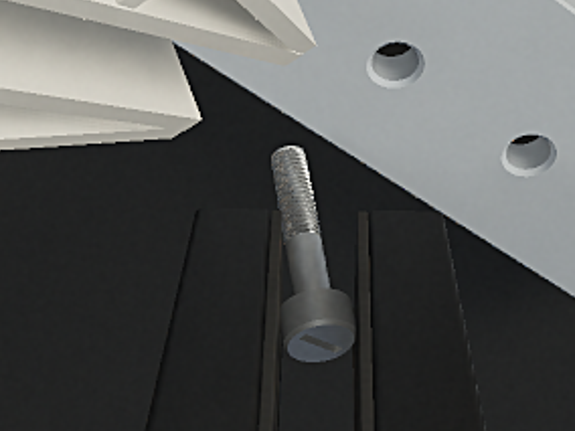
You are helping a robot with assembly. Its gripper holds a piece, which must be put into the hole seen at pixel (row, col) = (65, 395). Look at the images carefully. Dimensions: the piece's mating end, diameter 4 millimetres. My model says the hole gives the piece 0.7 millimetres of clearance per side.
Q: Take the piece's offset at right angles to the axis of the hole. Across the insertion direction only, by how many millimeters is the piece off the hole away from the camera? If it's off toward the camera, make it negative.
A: +6.9 mm
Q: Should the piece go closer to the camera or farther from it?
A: Closer
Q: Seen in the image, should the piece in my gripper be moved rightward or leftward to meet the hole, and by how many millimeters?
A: Rightward, 12.8 mm
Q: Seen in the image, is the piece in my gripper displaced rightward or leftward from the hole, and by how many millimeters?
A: Leftward, 12.8 mm
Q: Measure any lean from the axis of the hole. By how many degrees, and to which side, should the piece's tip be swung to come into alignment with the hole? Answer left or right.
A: 6 degrees, right
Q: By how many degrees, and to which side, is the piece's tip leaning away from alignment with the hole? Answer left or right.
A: 6 degrees, left
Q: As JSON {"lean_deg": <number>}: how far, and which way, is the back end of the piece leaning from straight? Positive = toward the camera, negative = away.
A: {"lean_deg": -11}
